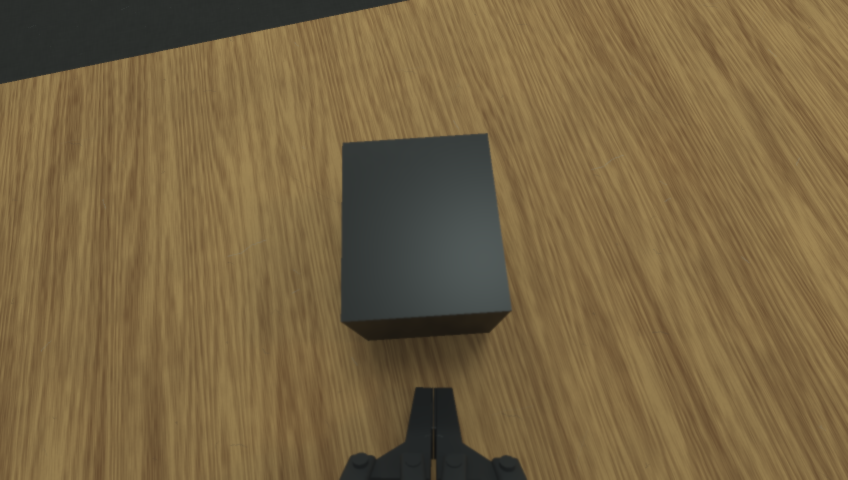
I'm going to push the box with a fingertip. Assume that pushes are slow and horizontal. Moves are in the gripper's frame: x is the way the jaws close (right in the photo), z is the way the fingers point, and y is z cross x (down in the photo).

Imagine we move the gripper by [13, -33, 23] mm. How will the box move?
It slides, and turns counterclockwise by about 15° (seen from above).
